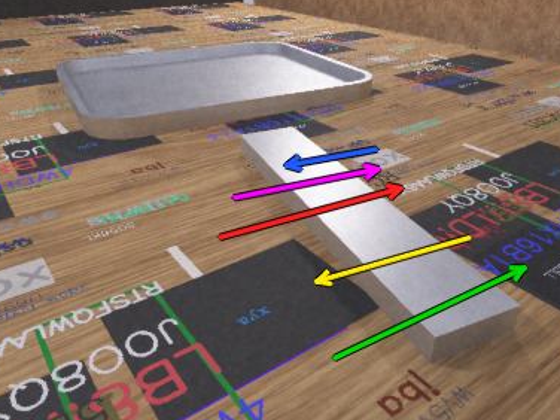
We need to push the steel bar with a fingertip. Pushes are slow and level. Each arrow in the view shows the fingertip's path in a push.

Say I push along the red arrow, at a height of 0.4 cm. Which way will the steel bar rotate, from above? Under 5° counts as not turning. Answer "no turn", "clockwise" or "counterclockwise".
clockwise
